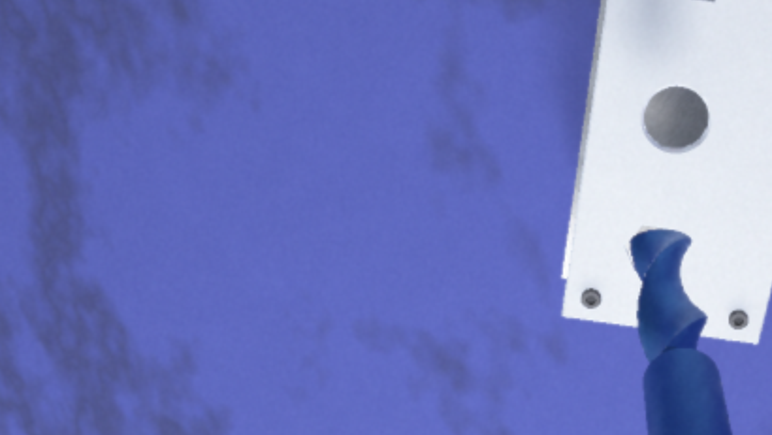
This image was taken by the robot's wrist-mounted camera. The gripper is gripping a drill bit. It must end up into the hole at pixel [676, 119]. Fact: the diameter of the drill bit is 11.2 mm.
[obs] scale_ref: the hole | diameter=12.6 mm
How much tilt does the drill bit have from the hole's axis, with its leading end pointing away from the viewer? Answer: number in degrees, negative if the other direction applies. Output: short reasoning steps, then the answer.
Leading end at (660, 241)
50 mm back along its center line: (683, 393)
If it were straight, that would be at (667, 384)
The difference has a component of 10.8 px away from the viewer
At about 6.06 px/mm, that's 10.8 / 6.06 = 1.8 mm
Its rear end leans asin(1.8 / 50) = 2° that way, so its leading end points toward the viewer
So: -2
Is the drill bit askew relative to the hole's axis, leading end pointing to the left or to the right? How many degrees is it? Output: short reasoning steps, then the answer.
Leading end at (660, 241)
50 mm back along its center line: (683, 393)
If it were straight, that would be at (667, 384)
The difference has a component of 14.9 px to the right
At about 7.08 px/mm, that's 14.9 / 7.08 = 2.1 mm
Its rear end leans asin(2.1 / 50) = 2° that way, so its leading end points to the left
So: 2° left
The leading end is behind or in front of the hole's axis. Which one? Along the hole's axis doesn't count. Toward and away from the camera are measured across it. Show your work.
Leading end at (660, 241), hole at (676, 119)
Gap along the axis ≈ 24.5 mm
Pushed straight in, it lands at (658, 191)
Its miss has a component of 70.8 px away from the viewer
Scale that way ≈ 4.93 px/mm
Offset = 70.8 / 4.93 = 14.4 mm
So: Behind
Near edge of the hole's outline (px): (674, 87)
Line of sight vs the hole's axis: 18°
